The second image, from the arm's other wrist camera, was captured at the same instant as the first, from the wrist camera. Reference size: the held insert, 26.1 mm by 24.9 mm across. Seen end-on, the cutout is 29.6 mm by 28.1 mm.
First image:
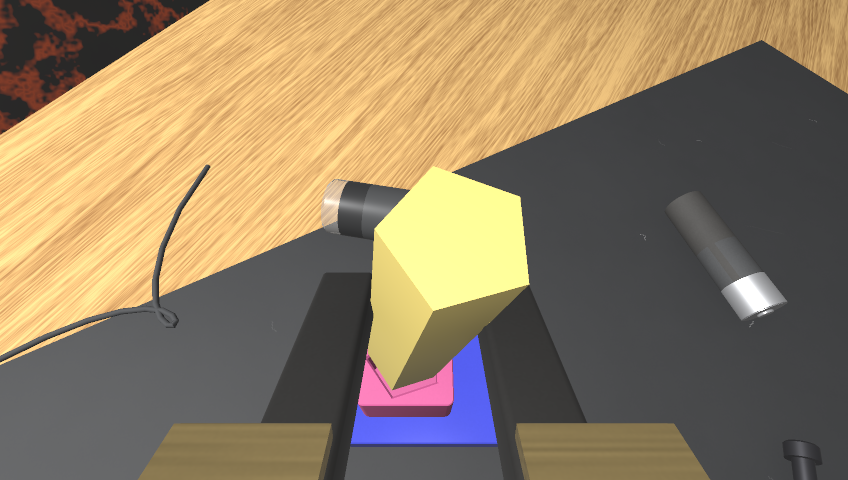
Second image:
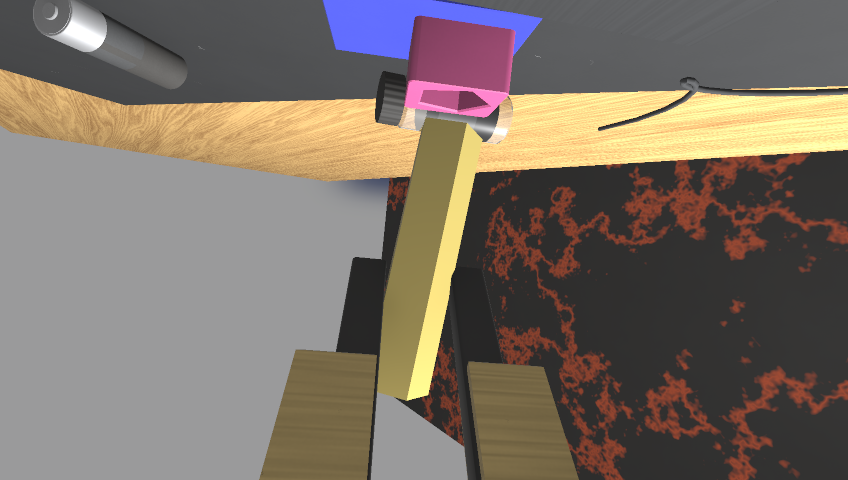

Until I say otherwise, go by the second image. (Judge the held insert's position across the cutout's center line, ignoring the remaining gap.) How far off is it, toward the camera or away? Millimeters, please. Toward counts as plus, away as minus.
+2.1 mm

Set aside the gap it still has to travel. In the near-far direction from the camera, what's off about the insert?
It's too near the camera.

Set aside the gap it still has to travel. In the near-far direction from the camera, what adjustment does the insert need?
Move it farther from the camera.

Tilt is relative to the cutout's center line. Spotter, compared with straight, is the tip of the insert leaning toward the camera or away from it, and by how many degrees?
Away from the camera, 7°

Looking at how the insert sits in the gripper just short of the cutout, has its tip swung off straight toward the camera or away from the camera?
Its tip has swung 7° away from the camera.

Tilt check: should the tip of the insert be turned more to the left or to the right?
left

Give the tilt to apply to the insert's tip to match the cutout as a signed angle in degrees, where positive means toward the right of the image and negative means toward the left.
-6°
